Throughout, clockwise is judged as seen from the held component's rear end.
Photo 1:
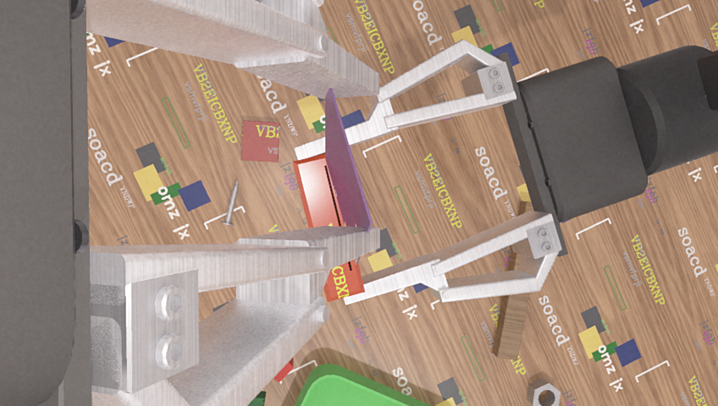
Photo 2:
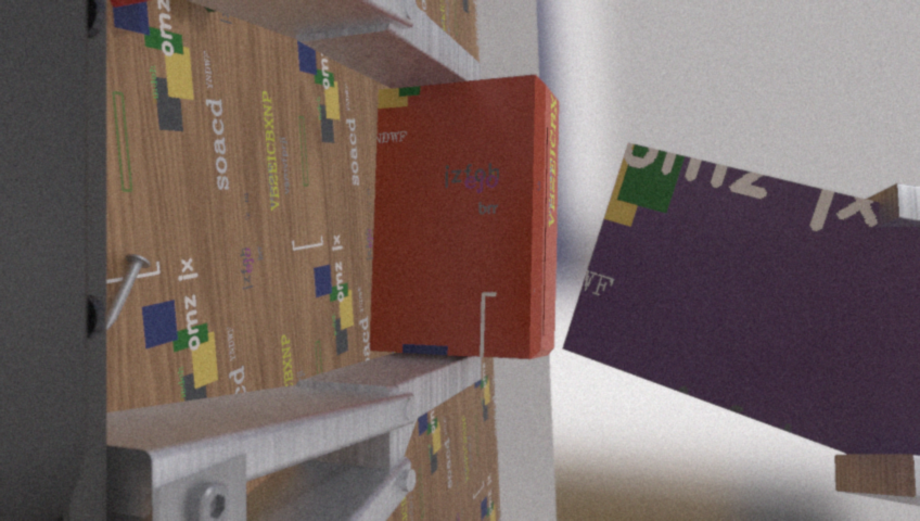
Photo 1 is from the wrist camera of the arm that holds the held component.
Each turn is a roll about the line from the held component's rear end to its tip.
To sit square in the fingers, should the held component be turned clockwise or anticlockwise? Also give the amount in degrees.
clockwise, 15 degrees
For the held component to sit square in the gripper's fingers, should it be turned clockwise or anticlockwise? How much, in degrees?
clockwise, 15 degrees
